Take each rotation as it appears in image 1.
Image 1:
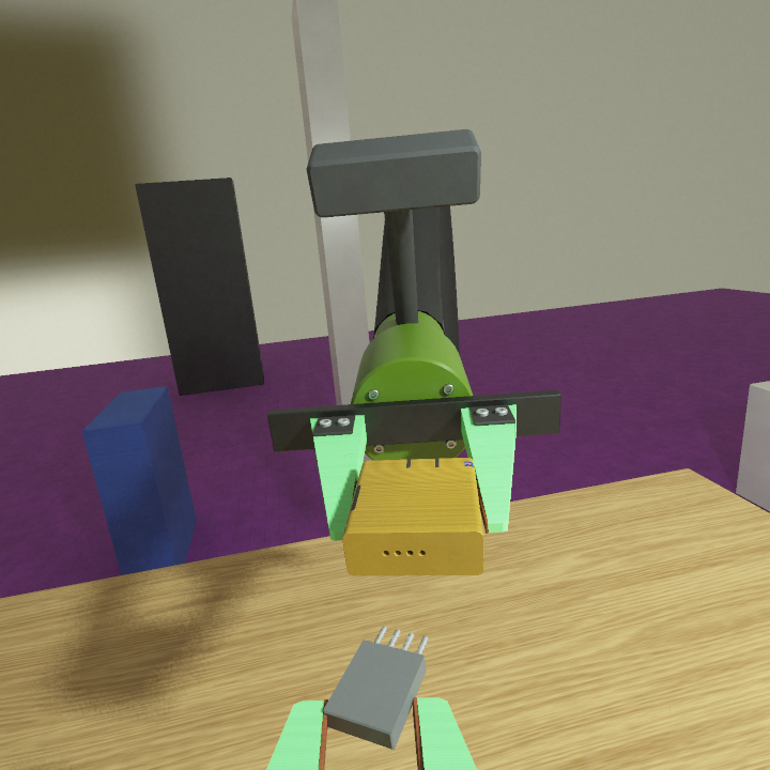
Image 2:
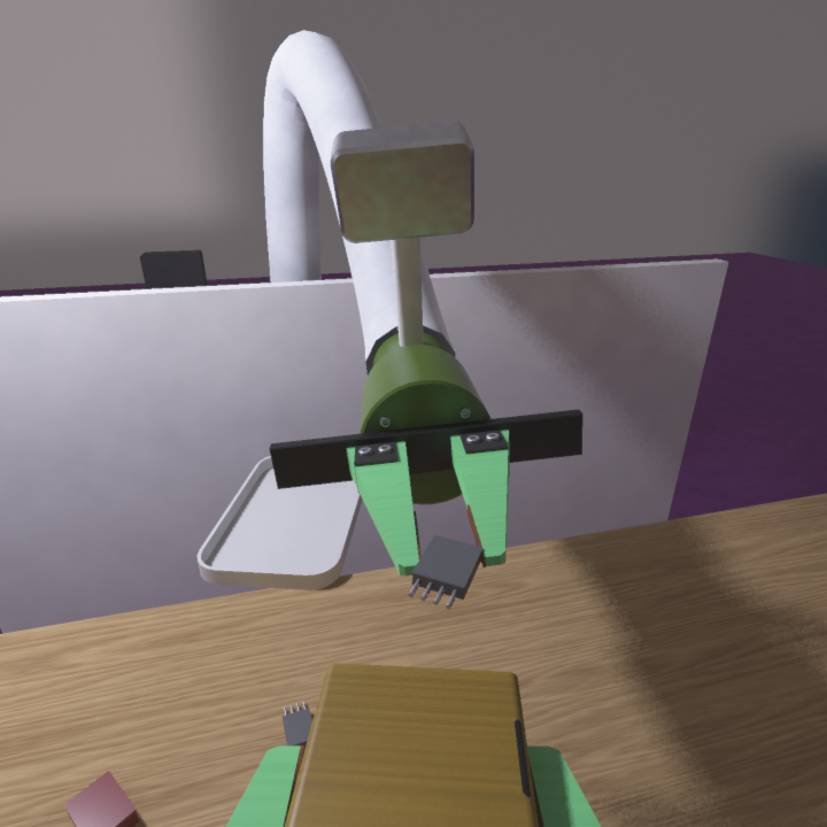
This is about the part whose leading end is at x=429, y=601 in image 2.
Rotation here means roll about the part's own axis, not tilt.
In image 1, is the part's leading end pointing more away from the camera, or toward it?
Away
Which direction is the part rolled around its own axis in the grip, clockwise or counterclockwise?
Counterclockwise
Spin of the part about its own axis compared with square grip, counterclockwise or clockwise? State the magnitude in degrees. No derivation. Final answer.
8 deg counterclockwise
